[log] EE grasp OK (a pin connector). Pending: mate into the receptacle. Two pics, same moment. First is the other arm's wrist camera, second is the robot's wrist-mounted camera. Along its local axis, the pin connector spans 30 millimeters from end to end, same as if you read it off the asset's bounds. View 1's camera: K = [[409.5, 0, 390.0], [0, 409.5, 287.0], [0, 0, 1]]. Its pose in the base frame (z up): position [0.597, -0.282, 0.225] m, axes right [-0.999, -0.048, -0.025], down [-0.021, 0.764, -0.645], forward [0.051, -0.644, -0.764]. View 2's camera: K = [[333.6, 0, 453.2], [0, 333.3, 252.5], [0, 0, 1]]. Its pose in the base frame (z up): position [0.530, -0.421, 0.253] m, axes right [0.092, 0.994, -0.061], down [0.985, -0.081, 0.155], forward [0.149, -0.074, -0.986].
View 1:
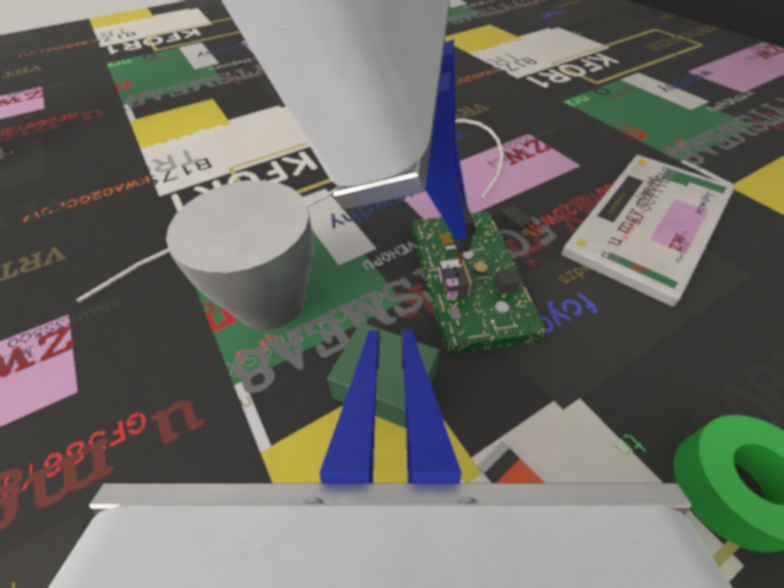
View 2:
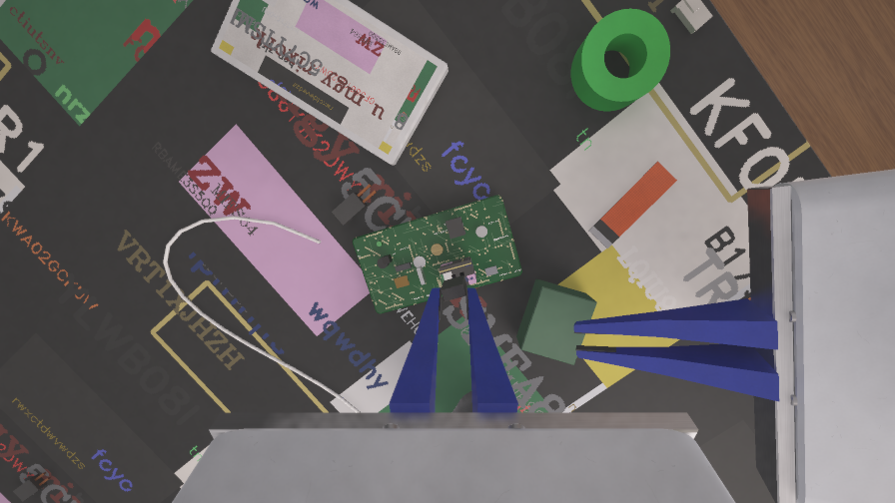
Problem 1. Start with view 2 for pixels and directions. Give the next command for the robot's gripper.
It's lined up and straight, so push it straight in.
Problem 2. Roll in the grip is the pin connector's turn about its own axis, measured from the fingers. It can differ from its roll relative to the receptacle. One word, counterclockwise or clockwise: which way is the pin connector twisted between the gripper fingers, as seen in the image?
counterclockwise
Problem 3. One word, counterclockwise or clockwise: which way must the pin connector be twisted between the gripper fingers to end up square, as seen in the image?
clockwise
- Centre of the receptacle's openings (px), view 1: [457, 271]
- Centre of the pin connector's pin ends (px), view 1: [458, 259]
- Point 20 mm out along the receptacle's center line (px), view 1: [460, 244]
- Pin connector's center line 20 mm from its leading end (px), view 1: [463, 231]
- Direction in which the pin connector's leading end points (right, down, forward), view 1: [0.03, 0.64, 0.76]
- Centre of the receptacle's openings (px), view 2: [457, 275]
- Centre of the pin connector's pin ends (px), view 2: [456, 278]
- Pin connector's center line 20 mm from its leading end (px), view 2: [454, 287]
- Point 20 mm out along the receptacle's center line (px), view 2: [455, 283]
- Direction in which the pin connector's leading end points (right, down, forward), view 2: [0.06, -0.16, 0.99]
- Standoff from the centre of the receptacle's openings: 0.008 m
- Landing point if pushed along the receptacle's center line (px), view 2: [457, 275]
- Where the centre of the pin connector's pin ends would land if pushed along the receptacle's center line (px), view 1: [457, 270]
